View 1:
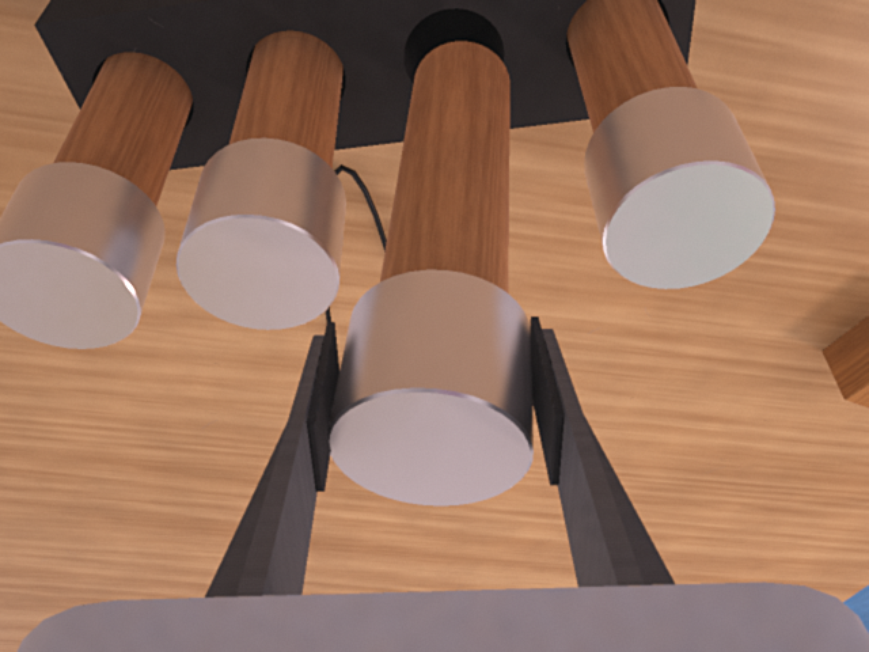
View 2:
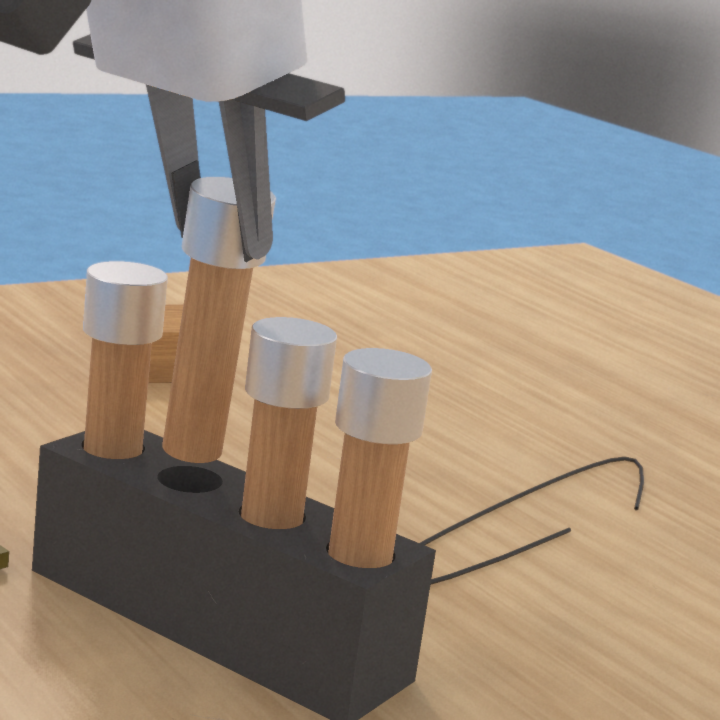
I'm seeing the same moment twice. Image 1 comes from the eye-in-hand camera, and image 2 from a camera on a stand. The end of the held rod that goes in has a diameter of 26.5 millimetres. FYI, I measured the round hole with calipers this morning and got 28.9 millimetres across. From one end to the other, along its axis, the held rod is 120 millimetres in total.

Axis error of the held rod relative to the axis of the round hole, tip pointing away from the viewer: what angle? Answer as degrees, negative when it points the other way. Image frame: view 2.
4

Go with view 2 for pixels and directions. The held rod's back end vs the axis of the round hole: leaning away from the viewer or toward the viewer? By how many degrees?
Toward, 4 deg

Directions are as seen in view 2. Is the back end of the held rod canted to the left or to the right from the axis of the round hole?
Right

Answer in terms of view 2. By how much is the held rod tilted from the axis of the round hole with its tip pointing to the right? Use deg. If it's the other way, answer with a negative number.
-3

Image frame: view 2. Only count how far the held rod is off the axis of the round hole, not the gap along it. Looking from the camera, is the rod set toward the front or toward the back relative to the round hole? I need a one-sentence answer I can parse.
It is set toward the back.

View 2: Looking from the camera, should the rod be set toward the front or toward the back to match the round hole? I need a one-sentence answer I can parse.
It should be set toward the front.

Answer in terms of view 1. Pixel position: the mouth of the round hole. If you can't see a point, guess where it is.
[453, 57]

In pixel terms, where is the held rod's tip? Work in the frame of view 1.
[461, 86]

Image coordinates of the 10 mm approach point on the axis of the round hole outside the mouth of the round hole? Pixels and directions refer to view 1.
[455, 75]

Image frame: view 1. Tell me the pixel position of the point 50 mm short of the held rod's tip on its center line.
[451, 199]

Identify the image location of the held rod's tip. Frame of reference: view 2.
[192, 448]

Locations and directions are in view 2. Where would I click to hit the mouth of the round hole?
[190, 479]

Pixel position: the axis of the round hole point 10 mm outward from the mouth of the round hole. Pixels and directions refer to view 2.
[192, 458]

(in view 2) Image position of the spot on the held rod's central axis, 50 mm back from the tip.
[208, 345]

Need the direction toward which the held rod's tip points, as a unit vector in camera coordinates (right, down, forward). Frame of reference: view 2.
[-0.18, 0.90, 0.39]

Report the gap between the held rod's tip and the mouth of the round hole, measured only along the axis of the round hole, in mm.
14 mm

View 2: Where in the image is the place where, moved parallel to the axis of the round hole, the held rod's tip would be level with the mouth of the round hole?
[189, 477]

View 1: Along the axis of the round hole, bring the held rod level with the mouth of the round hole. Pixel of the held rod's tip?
[459, 61]
